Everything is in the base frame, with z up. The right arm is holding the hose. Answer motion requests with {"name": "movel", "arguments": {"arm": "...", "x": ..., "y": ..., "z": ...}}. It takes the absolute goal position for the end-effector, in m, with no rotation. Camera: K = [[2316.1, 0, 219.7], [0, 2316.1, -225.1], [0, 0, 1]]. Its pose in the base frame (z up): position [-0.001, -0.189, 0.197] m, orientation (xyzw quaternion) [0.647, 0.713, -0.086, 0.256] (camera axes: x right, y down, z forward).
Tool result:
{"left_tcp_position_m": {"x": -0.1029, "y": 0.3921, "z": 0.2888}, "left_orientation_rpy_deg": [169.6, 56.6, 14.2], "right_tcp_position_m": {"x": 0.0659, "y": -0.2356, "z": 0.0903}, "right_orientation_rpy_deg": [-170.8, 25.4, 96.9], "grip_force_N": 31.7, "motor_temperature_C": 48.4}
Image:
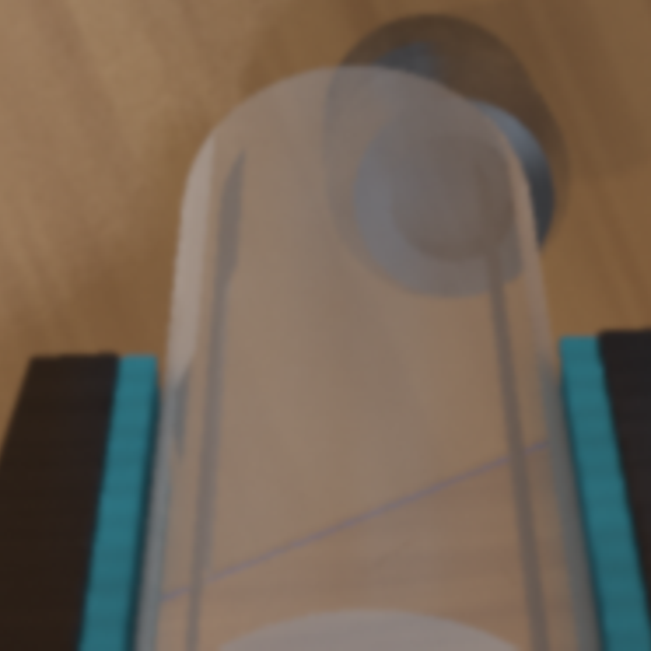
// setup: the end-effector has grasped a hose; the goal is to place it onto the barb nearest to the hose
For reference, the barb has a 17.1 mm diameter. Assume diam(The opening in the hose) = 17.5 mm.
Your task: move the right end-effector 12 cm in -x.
{"name": "movel", "arguments": {"arm": "right", "x": -0.0541, "y": -0.2356, "z": 0.0903}}
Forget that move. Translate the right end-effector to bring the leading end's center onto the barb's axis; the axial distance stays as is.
{"name": "movel", "arguments": {"arm": "right", "x": 0.0656, "y": -0.2297, "z": 0.0874}}
